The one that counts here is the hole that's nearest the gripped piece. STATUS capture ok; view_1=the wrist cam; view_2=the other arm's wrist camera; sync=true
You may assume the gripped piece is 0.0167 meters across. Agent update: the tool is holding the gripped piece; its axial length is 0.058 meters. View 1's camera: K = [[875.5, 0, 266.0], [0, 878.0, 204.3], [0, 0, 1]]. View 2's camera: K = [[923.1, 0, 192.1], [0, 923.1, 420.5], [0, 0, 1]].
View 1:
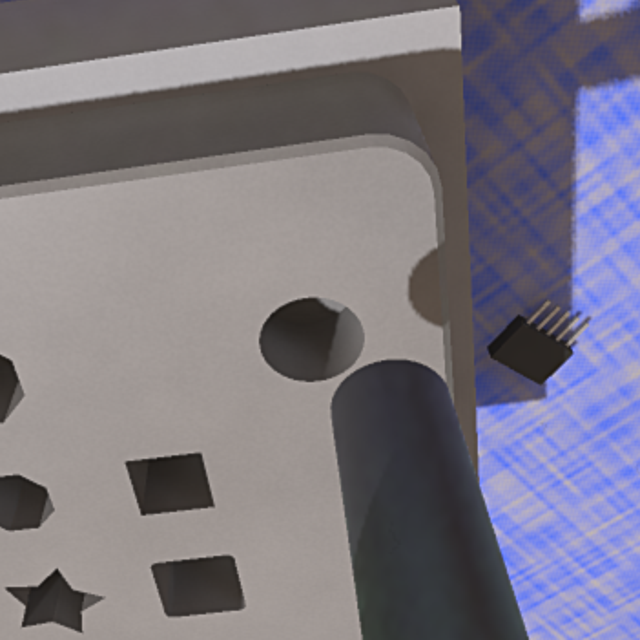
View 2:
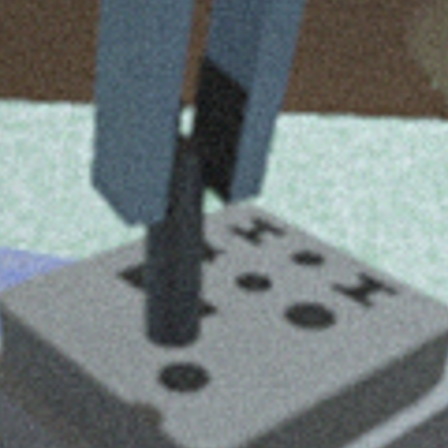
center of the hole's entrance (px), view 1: x=311, y=340
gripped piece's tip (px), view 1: x=390, y=406
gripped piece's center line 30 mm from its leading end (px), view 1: x=434, y=597
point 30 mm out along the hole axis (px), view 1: x=325, y=478
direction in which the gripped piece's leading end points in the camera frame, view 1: [-0.03, -0.48, 0.88]
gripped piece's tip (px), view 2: x=172, y=333
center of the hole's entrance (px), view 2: x=183, y=377
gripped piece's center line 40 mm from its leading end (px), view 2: x=174, y=208
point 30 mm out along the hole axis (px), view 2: x=186, y=296
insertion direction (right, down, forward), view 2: [-0.04, 0.78, 0.63]
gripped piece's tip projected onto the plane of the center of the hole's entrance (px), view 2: x=170, y=397
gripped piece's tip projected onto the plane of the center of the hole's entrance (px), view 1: x=369, y=304
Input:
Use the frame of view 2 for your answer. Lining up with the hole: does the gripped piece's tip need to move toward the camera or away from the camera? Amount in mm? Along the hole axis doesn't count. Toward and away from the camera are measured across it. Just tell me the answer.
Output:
away, 11.0 mm
